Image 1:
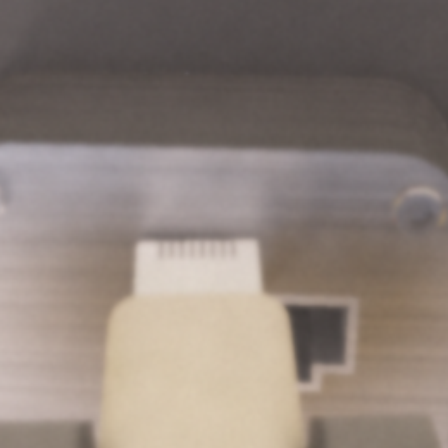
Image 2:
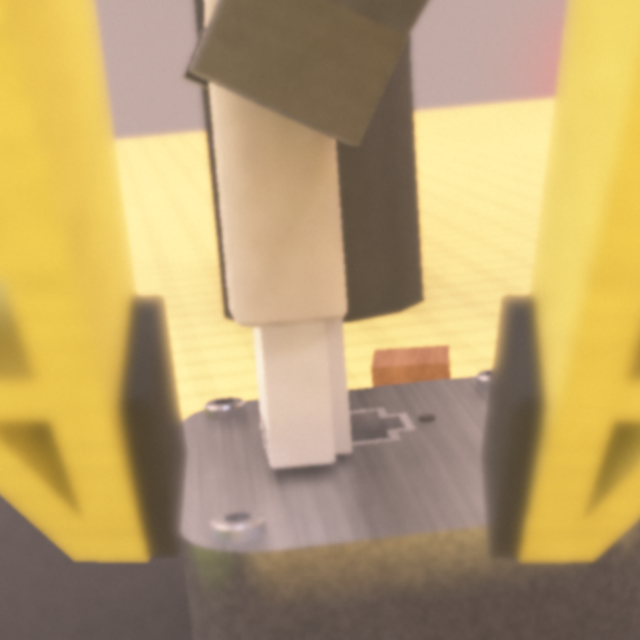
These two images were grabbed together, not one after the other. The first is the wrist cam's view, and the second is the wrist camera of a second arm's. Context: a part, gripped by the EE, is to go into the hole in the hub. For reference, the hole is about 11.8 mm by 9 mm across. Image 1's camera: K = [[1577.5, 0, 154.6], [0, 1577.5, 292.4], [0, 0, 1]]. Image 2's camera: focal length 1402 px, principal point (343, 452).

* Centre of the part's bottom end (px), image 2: (298, 453)
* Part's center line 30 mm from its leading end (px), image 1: (201, 437)
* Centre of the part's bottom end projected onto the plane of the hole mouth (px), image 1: (197, 268)
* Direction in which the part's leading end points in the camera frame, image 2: [0.07, 0.97, 0.24]
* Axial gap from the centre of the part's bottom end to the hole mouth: 0.5 mm
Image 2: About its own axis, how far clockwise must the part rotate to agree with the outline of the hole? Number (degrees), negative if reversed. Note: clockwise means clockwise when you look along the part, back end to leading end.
+2
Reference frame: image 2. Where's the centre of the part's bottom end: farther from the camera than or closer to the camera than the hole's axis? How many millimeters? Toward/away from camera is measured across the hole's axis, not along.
Closer, 9.7 mm
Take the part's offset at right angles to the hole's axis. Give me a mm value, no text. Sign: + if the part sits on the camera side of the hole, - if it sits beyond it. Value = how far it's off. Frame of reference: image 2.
9.7
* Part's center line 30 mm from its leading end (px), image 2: (275, 168)
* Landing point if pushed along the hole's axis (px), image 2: (298, 457)
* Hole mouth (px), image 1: (288, 334)
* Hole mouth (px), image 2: (354, 427)
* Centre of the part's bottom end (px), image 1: (197, 270)
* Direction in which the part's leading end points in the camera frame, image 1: [0.01, -0.47, 0.88]
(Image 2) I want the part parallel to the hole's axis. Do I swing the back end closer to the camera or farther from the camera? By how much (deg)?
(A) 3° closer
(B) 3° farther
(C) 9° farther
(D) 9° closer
A
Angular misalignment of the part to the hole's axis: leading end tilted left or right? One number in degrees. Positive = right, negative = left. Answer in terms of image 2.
-1
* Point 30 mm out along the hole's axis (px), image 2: (332, 160)
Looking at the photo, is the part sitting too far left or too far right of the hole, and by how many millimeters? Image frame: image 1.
Too far left, 9.2 mm
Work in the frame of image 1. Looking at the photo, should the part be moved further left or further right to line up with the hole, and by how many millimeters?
Further right, 9.2 mm
